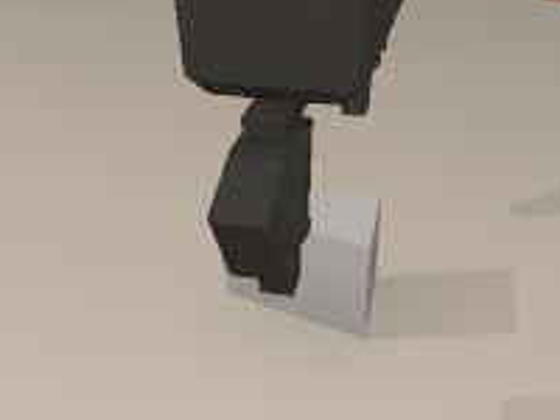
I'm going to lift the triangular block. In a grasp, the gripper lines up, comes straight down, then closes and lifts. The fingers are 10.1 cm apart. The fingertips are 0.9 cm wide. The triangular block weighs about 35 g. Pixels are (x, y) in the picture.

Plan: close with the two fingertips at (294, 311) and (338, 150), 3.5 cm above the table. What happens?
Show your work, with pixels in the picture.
Way in: clear.
The fingers overlap it by 0.3 cm from their tips.
Width at the pads: 2.6 cm
Once gripped, the pads press on it about 20° from head-on.
Weight: about 35 g
Center of mass: (321, 259), 0.1 cm horizontally from the middle of where it's gripped
The pads can hold that.
Answer: It's held firmly, and lifts cleanly.
